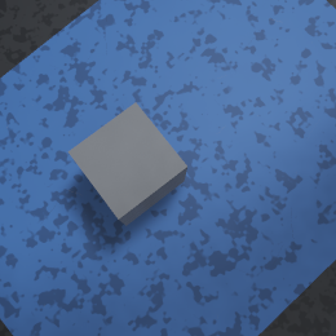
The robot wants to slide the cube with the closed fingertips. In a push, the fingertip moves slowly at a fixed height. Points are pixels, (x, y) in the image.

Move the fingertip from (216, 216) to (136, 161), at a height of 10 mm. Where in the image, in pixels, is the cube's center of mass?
(130, 167)

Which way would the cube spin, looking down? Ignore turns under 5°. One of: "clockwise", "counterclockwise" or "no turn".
counterclockwise
